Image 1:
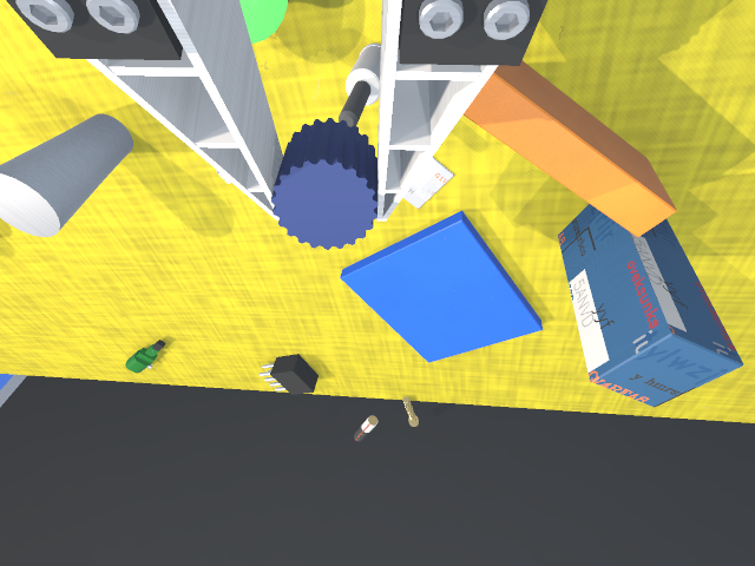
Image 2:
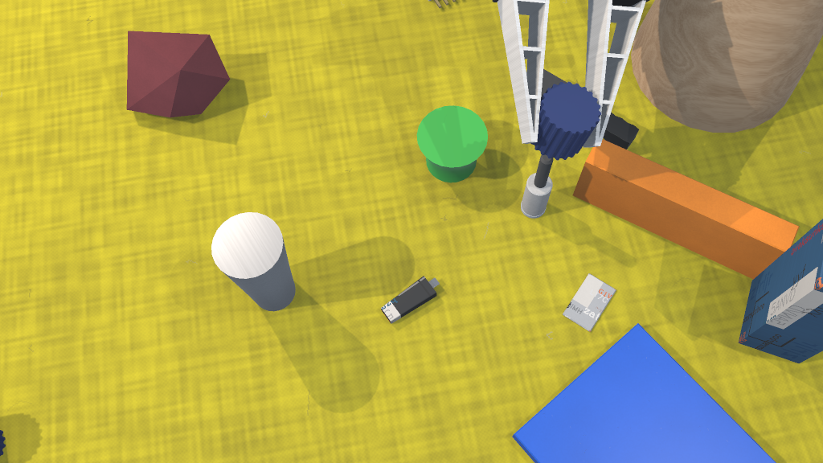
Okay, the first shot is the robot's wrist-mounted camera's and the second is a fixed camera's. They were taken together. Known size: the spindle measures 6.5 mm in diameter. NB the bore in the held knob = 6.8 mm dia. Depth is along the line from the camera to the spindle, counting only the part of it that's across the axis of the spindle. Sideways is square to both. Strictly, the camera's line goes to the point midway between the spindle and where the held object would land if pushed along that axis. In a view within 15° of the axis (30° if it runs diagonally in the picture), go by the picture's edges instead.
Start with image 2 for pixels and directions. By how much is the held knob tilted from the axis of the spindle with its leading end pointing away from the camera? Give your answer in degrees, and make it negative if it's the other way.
-4

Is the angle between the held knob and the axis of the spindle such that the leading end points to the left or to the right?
left

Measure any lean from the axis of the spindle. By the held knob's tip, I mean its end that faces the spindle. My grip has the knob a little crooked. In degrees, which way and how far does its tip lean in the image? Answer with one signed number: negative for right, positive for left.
8°

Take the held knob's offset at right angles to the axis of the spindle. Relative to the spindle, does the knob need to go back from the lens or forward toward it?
Back from the lens, 1.1 mm.

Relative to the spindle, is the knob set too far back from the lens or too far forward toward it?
Too far forward toward the lens, 1.1 mm.
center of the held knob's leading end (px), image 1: (331, 163)
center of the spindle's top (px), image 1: (347, 121)
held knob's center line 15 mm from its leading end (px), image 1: (327, 191)
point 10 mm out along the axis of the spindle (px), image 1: (340, 136)
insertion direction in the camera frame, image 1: [0.16, -0.71, 0.69]
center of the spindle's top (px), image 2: (547, 157)
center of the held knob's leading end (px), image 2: (555, 135)
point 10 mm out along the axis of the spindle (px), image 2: (550, 147)
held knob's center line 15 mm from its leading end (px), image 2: (565, 117)
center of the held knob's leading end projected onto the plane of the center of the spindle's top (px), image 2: (548, 159)
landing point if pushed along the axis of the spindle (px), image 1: (348, 126)

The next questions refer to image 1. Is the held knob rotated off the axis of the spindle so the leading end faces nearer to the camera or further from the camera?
further

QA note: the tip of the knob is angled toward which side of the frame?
Left

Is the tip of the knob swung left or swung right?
It's swung left.
